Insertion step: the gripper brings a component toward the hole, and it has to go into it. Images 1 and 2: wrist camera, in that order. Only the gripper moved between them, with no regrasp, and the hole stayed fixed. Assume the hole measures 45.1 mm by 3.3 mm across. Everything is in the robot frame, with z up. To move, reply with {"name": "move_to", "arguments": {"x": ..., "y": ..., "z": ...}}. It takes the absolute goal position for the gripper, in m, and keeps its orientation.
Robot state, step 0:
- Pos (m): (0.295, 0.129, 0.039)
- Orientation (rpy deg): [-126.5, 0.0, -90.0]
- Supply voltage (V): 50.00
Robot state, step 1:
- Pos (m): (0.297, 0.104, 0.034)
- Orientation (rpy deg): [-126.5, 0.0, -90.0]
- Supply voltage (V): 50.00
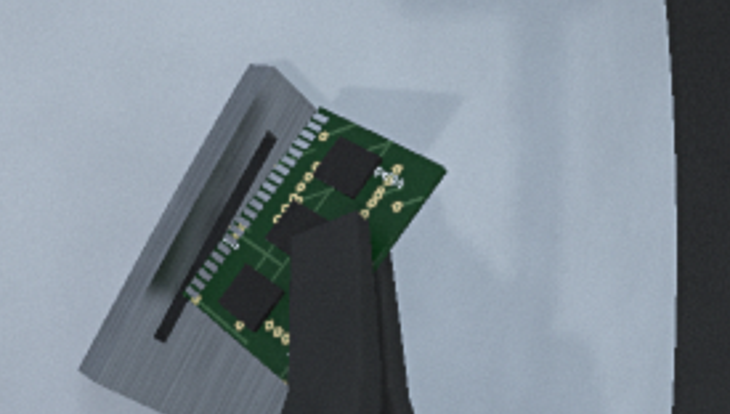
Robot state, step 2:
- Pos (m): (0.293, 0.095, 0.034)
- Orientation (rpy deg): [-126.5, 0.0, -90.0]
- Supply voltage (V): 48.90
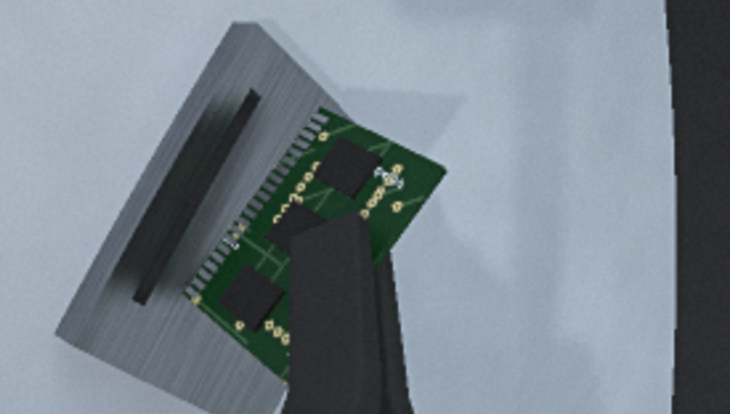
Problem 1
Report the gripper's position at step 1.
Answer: (0.297, 0.104, 0.034)
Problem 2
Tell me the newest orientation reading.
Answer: [-126.5, 0.0, -90.0]
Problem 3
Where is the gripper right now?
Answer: (0.293, 0.095, 0.034)
